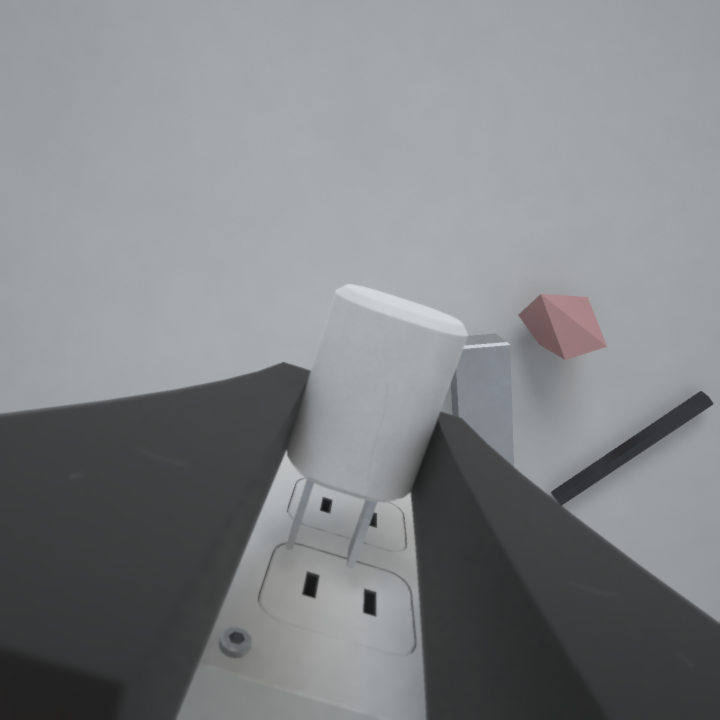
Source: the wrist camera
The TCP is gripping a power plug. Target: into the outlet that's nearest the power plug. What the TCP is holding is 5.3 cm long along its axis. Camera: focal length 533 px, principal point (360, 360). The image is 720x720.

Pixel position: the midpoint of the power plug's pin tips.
(320, 551)

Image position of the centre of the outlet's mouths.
(340, 593)

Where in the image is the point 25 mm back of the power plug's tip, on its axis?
(357, 441)

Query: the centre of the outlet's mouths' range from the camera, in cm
12.0 cm

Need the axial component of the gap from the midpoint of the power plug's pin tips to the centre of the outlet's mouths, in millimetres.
7.3

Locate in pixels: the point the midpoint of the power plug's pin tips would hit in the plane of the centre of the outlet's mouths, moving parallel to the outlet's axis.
(310, 581)

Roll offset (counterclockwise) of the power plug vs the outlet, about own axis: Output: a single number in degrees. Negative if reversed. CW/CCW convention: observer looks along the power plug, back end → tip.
0

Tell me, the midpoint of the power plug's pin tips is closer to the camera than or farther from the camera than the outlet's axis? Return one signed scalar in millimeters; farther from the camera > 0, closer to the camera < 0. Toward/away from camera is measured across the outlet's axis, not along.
+0.1

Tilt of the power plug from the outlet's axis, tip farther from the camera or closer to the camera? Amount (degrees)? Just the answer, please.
0°

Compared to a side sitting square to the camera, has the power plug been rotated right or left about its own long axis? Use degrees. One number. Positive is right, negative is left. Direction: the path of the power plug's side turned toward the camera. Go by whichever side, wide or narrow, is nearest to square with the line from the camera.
+5
